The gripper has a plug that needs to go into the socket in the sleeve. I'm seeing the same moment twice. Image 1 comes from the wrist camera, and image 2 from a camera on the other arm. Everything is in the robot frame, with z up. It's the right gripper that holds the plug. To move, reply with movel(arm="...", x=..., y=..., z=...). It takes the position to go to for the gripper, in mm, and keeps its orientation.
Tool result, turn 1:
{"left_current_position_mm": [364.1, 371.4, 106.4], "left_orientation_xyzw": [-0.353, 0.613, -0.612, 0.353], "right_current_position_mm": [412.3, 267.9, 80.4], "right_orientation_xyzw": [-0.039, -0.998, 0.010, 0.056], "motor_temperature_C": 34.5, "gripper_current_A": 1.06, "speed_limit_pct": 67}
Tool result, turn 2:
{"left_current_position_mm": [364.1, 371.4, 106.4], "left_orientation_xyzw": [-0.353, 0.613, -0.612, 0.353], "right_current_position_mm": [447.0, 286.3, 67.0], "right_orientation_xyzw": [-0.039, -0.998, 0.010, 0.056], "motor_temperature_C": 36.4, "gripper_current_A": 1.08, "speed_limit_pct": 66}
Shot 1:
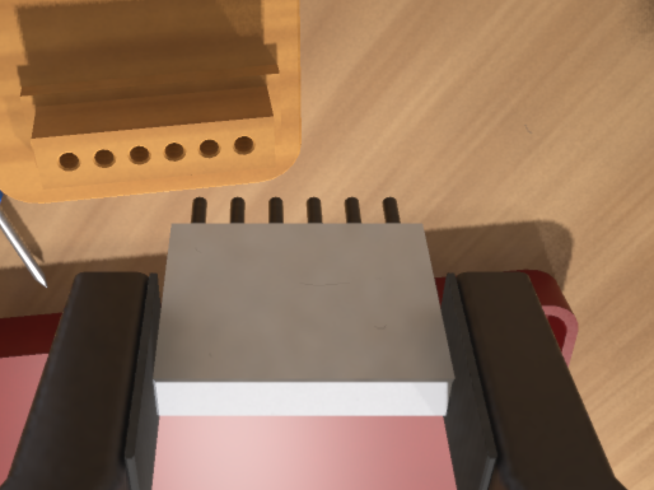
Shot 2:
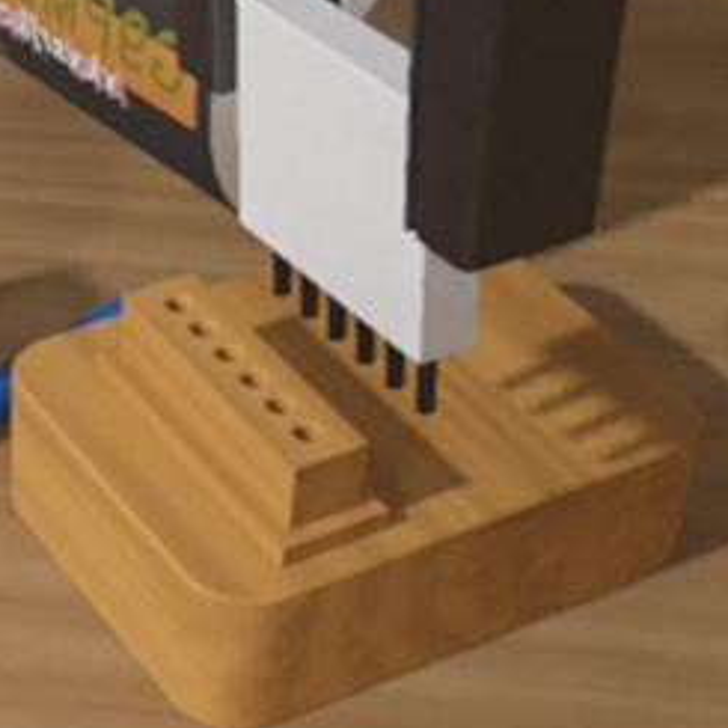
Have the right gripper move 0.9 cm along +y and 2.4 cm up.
movel(arm="right", x=447.0, y=295.3, z=91.0)
